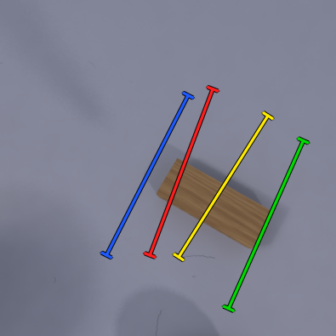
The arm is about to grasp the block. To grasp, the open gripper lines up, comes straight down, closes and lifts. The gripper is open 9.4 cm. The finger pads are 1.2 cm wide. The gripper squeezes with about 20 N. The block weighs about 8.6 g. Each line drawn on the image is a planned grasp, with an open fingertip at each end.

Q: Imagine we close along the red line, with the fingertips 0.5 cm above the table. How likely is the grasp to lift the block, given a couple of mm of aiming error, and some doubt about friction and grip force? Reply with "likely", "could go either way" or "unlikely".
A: likely
